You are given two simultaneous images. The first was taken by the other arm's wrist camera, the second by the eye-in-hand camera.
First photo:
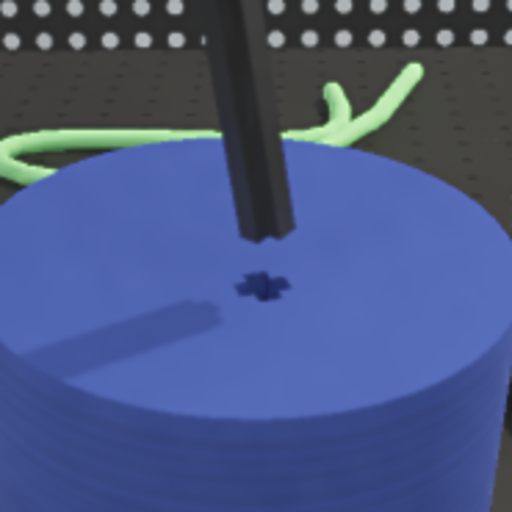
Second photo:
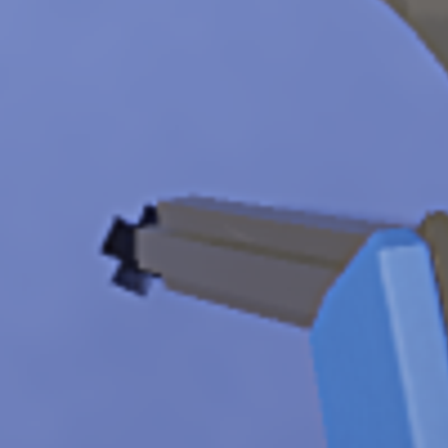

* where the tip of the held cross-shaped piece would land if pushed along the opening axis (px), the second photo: [152, 238]

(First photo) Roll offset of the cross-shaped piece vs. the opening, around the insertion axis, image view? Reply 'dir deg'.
ccw 31

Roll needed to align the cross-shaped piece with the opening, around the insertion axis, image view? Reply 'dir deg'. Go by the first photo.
cw 31

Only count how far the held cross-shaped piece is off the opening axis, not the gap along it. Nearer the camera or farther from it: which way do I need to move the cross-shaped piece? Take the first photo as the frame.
Farther from it.
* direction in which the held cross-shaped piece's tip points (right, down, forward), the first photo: [0.16, 0.77, 0.61]
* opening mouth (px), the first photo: [262, 286]
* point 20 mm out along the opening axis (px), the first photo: [266, 161]
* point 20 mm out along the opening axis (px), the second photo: [199, 260]
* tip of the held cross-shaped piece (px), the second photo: [178, 242]

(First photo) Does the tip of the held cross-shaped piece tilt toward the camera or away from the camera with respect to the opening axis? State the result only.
away

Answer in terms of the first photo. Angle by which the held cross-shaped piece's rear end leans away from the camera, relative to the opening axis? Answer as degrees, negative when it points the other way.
-4
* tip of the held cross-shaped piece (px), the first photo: [267, 227]
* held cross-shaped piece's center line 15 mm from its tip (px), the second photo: [254, 258]
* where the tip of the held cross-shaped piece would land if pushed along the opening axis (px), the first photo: [265, 290]
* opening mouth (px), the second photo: [146, 250]

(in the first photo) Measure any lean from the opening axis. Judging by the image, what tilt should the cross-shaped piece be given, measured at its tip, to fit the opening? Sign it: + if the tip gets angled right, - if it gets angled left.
-10°

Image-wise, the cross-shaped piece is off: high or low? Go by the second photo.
High

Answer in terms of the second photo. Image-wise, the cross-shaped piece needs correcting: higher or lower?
Lower
